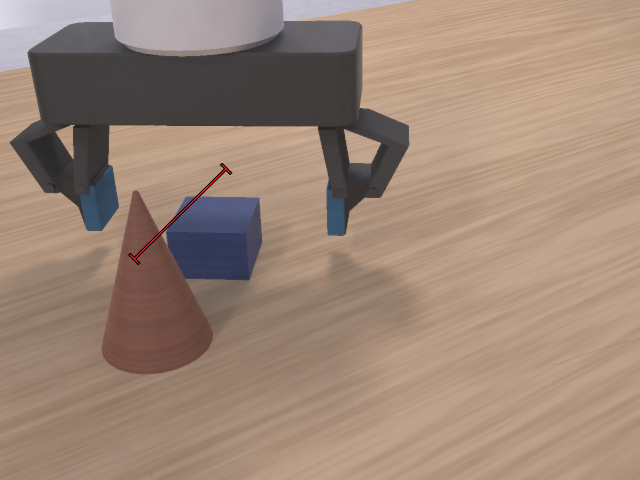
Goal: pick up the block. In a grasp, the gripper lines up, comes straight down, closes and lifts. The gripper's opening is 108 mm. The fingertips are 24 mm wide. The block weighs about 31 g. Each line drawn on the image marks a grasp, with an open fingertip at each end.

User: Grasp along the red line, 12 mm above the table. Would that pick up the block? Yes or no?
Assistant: No
